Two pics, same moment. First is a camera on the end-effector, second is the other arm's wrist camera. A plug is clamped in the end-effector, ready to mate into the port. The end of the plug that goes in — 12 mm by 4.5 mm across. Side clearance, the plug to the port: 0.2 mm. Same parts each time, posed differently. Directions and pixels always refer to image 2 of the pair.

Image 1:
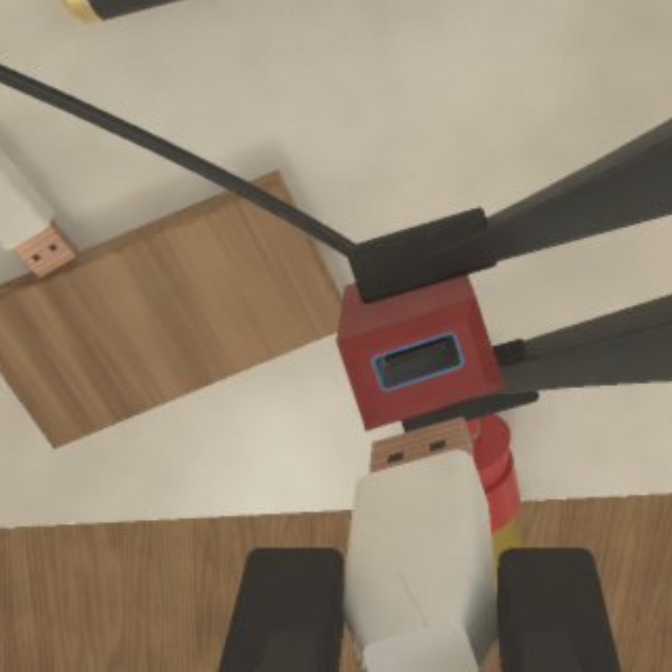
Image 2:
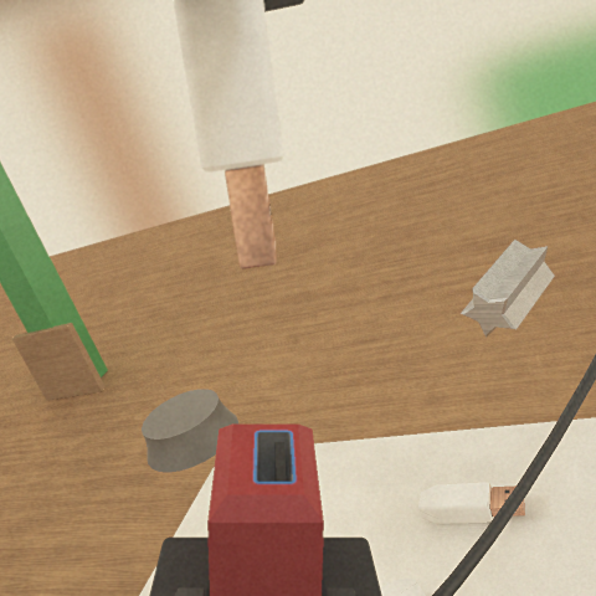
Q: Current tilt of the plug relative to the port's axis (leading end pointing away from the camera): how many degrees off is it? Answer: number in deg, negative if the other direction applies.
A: -5
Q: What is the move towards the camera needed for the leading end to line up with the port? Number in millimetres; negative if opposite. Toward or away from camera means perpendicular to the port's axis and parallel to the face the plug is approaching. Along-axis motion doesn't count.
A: 1.0
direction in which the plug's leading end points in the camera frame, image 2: [0.14, 0.95, 0.26]

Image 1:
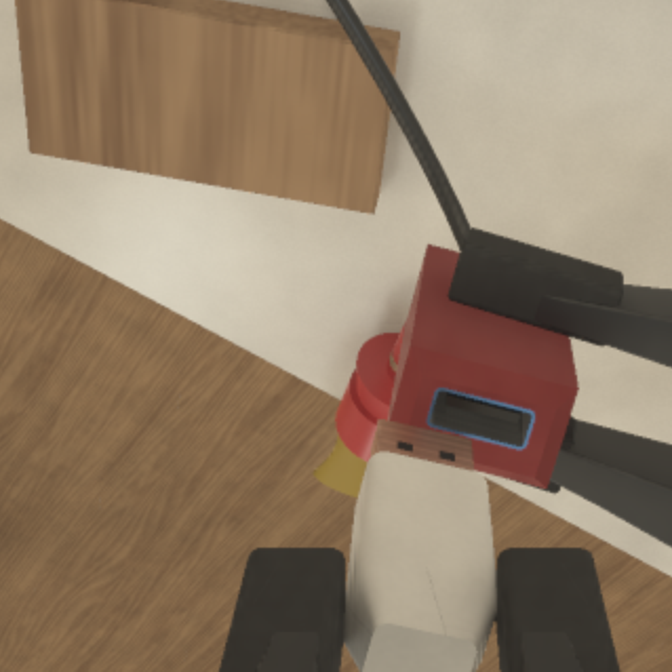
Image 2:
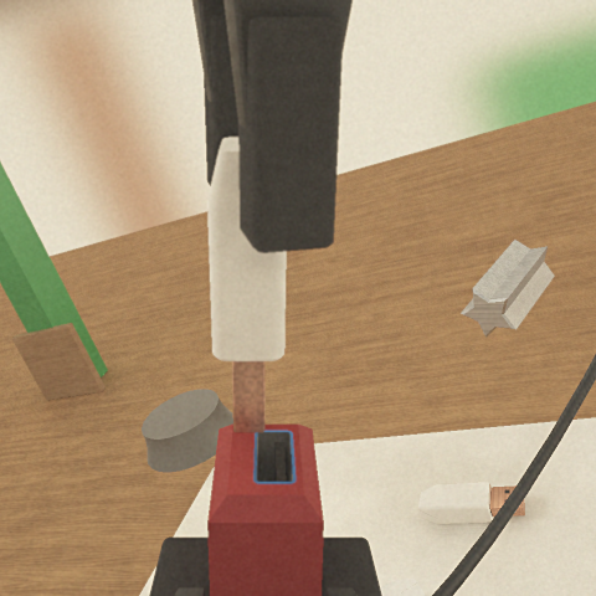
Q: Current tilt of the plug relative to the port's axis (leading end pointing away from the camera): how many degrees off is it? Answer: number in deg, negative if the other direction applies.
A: 3
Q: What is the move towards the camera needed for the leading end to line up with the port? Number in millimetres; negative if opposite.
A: 6.7
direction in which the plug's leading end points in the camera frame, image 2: [0.00, 0.92, 0.40]

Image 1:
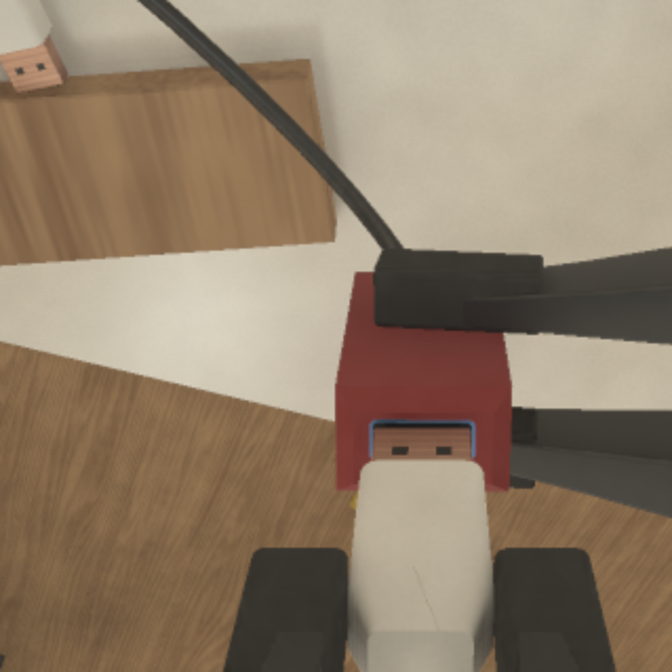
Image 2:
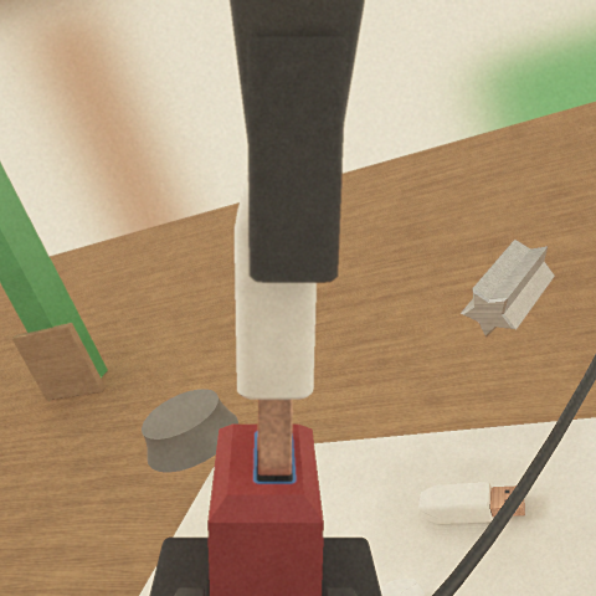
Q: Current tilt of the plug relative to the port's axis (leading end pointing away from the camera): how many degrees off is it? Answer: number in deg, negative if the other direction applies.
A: 0
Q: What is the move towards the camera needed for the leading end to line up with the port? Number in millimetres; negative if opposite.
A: 0.0
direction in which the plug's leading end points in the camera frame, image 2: [0.00, 0.94, 0.35]
